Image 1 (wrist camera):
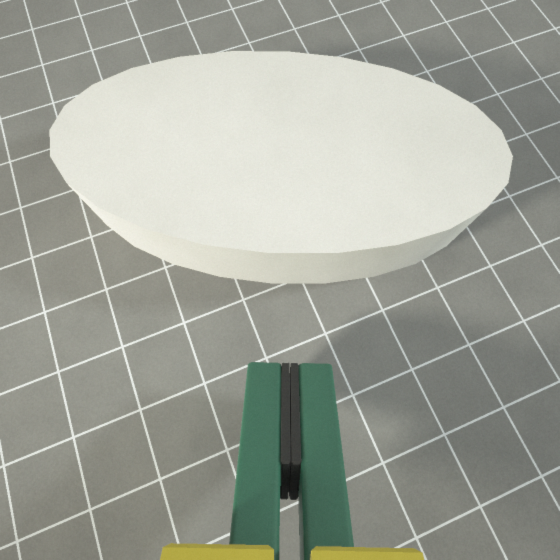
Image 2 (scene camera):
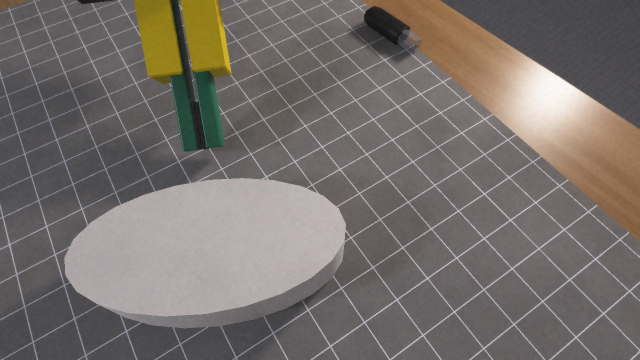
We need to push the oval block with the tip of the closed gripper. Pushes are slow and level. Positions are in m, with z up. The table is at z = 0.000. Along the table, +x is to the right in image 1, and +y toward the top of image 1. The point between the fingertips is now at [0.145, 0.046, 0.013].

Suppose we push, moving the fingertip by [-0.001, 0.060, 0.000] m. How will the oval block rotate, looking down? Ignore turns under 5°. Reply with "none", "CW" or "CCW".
none
